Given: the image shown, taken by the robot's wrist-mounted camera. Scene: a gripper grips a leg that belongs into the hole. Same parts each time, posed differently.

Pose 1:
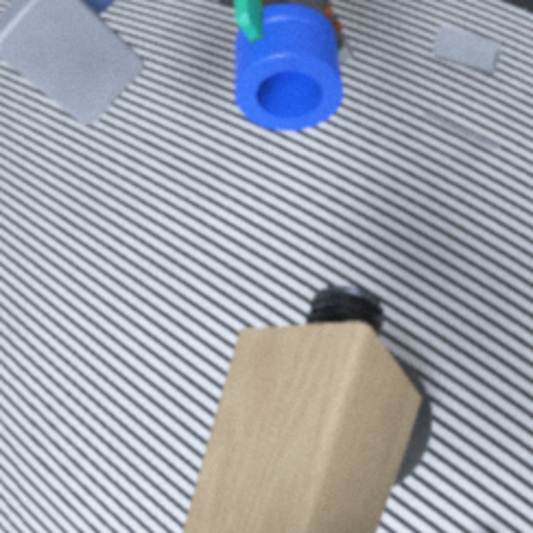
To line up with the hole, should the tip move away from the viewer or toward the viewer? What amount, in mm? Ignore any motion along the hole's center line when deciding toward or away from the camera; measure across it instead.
0.0 mm

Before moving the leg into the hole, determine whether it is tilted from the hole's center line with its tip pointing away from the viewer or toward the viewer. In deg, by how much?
4° away

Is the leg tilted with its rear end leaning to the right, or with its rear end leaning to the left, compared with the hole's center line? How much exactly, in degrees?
18° left

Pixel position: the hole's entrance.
[289, 95]

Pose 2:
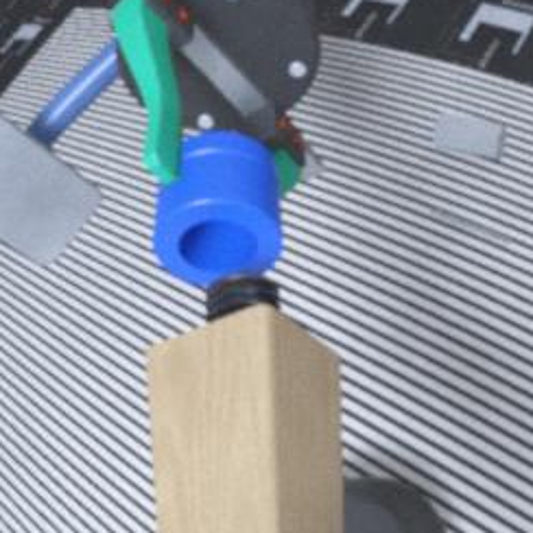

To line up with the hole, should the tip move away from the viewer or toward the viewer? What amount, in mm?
0.0 mm

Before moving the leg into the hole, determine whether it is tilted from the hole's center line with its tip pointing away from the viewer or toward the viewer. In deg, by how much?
7° toward

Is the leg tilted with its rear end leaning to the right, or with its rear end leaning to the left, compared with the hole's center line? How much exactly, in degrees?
2° right

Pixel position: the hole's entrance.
[217, 247]

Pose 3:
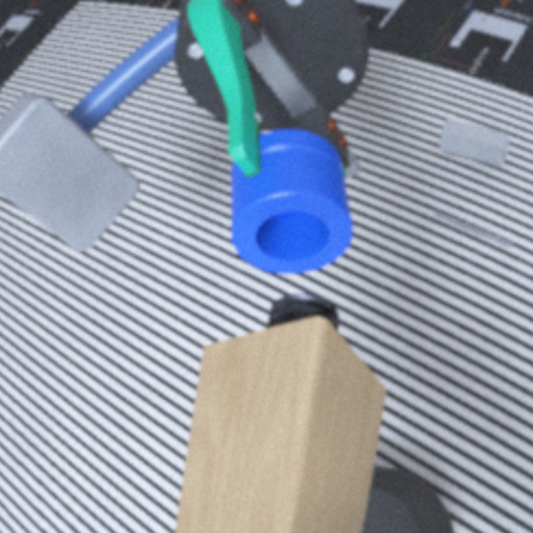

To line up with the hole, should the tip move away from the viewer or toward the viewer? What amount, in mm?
1.8 mm toward

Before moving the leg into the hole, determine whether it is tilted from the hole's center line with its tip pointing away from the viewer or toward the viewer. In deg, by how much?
2° away

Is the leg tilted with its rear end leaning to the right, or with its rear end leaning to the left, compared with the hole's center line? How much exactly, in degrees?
11° left

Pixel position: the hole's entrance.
[292, 236]

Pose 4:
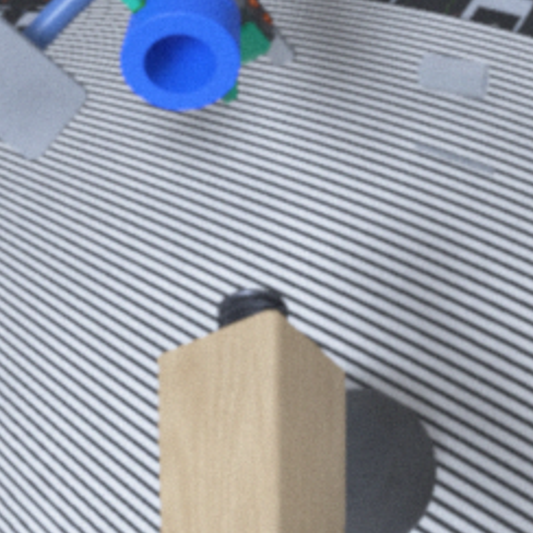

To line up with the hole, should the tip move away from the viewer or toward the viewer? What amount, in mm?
28.2 mm toward

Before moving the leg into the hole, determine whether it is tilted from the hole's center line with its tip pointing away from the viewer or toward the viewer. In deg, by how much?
0°

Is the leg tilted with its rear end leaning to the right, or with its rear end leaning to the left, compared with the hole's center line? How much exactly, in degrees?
0°

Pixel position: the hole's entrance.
[179, 64]

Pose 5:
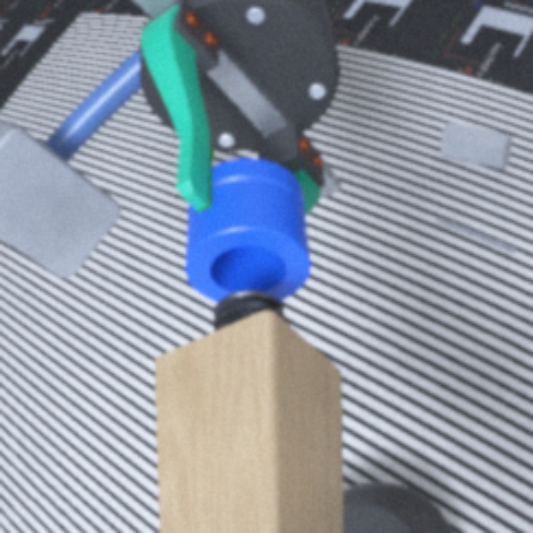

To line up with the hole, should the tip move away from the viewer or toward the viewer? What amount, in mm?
0.0 mm

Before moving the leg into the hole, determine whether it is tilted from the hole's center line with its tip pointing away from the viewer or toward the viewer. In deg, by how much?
0°

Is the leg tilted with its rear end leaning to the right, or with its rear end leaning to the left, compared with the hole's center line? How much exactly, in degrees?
0°

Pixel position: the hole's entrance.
[248, 271]

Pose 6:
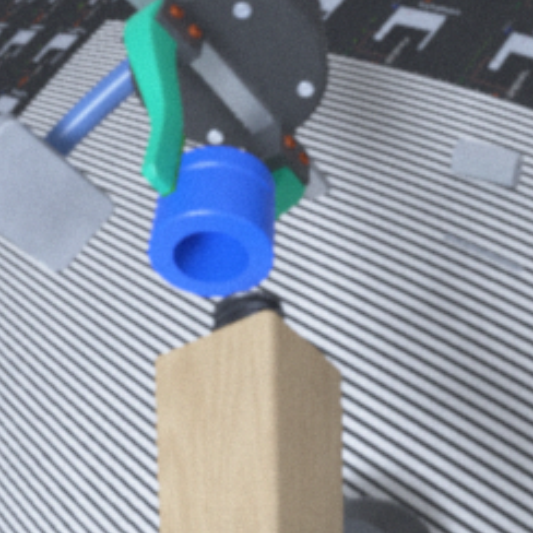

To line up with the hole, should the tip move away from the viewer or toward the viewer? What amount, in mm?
3.0 mm toward

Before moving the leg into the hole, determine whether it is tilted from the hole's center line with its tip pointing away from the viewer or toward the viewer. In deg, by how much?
2° toward

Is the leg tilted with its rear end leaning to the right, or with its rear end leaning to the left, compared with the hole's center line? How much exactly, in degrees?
3° right

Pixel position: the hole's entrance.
[210, 258]

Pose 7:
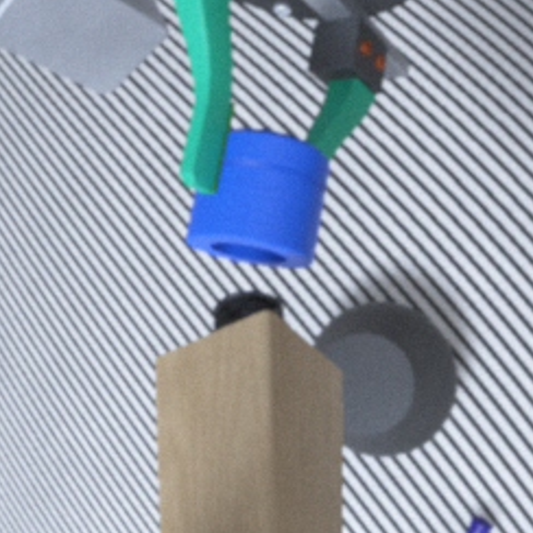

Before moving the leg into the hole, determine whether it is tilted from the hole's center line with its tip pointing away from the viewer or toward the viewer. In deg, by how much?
31° away

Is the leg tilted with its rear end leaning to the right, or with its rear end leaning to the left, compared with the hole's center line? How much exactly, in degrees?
9° right

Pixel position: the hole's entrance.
[248, 253]

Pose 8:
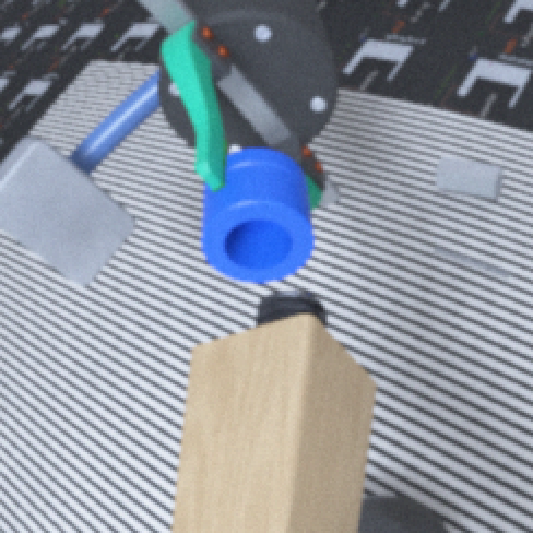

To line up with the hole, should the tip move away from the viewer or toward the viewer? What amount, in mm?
5.8 mm away

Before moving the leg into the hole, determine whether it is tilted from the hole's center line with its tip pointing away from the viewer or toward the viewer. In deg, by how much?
5° toward

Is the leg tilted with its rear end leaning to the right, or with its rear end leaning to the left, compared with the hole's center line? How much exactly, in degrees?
9° left

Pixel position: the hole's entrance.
[258, 245]
